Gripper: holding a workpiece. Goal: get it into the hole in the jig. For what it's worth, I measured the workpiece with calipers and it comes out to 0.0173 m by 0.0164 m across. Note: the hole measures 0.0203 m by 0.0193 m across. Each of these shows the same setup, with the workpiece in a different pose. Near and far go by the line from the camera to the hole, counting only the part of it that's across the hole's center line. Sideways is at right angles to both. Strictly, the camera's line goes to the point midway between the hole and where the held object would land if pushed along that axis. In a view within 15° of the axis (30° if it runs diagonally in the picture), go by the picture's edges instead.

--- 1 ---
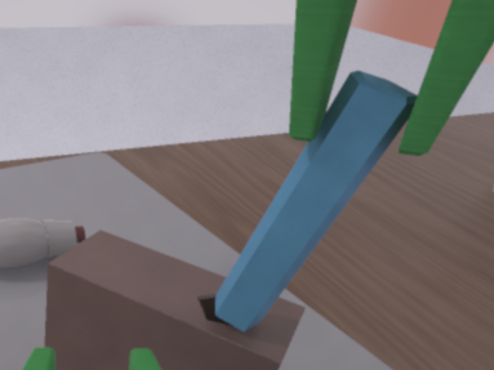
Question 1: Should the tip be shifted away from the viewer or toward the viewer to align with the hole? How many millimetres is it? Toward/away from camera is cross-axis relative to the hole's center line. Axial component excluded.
Away, 5.3 mm
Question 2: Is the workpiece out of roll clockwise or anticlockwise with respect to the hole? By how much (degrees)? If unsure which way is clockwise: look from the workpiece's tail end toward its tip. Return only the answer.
Clockwise, 15.6°
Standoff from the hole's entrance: 2.2 mm

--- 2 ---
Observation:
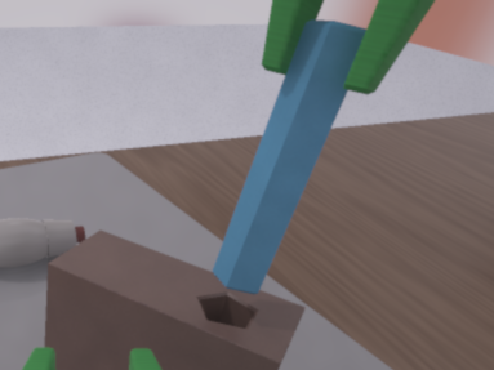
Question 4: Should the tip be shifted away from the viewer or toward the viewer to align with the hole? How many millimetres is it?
Toward, 1.0 mm
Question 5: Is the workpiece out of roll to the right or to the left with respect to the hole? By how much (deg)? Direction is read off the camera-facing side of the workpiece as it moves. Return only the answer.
Right, 9.1°
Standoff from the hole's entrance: 10.5 mm
